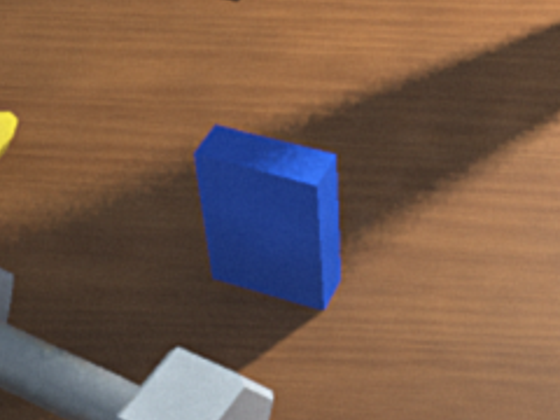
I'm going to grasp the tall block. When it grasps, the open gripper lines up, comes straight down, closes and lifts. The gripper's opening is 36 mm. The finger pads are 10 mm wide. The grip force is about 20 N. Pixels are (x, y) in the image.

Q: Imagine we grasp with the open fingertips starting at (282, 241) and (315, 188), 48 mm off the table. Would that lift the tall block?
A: Yes
